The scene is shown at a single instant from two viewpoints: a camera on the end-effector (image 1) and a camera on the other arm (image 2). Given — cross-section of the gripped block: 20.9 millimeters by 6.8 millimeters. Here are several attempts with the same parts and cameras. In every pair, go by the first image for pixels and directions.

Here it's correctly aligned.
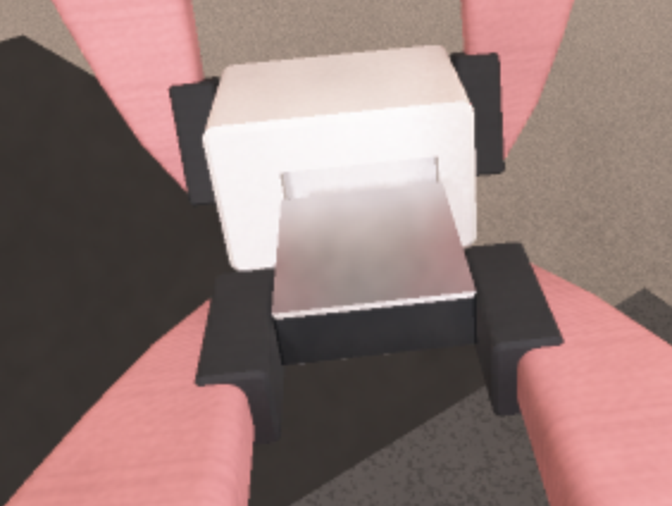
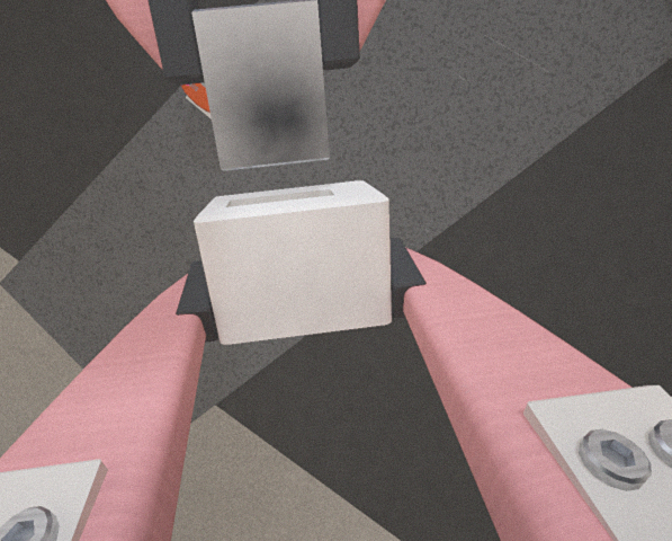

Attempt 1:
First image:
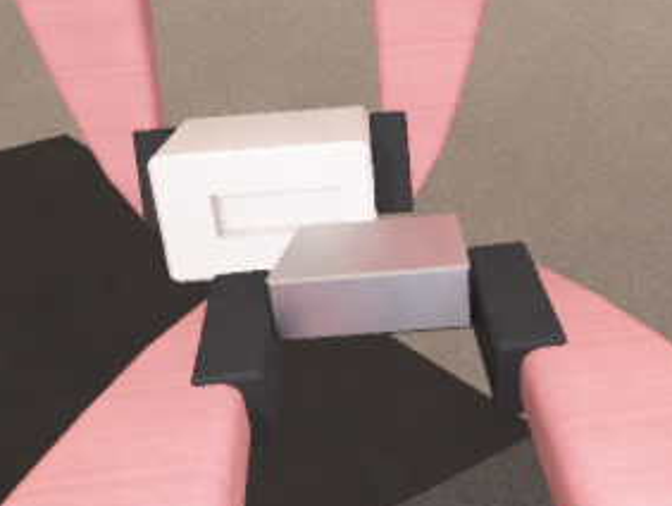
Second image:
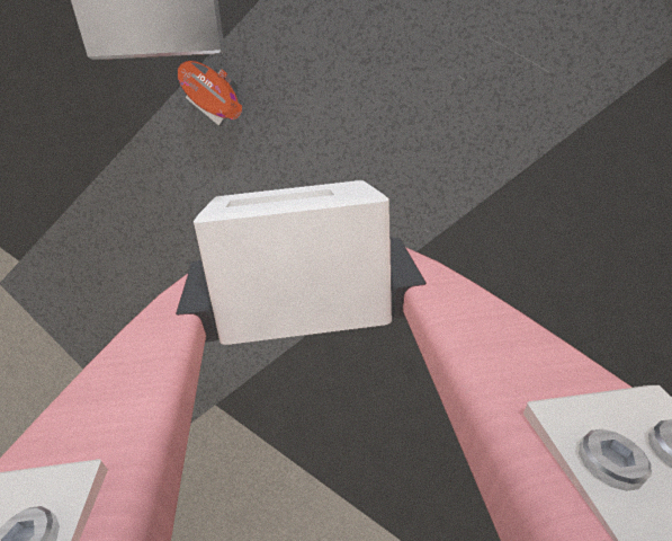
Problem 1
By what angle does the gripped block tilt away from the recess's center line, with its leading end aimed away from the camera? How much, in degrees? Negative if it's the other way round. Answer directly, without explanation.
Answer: 8
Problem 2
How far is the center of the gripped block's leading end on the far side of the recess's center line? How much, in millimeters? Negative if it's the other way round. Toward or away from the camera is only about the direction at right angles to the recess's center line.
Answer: -8

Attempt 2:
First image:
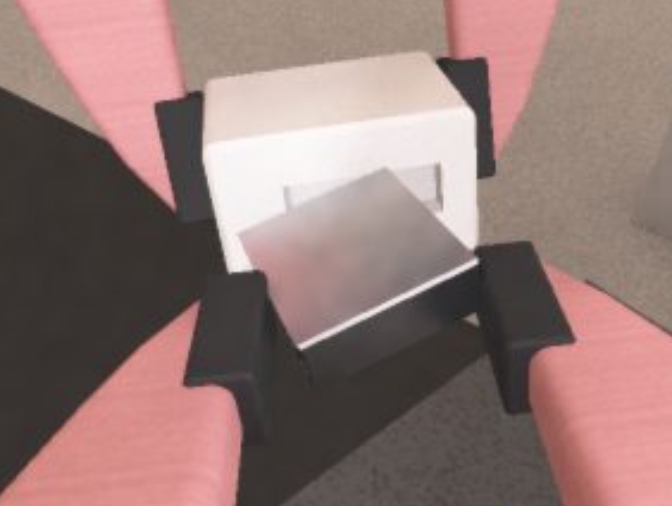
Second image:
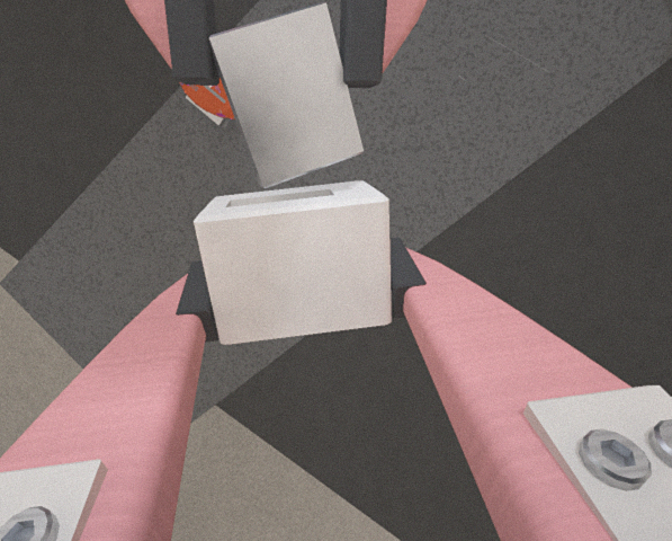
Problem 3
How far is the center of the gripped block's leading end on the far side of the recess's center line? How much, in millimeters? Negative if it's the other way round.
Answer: -2

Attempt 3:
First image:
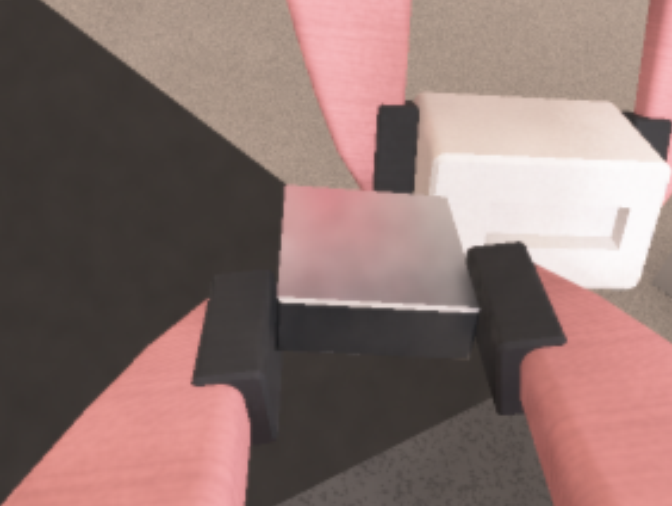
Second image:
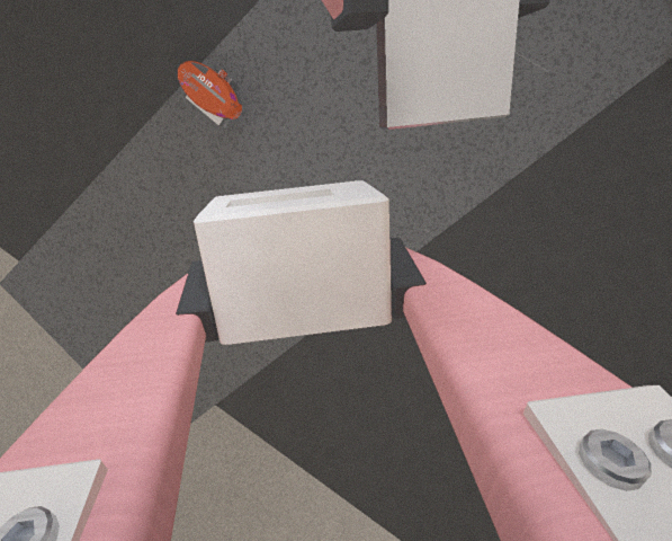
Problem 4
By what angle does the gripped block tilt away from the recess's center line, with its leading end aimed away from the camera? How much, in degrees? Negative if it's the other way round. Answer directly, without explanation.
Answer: 0
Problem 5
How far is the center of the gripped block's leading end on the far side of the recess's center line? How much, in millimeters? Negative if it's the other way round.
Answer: -19
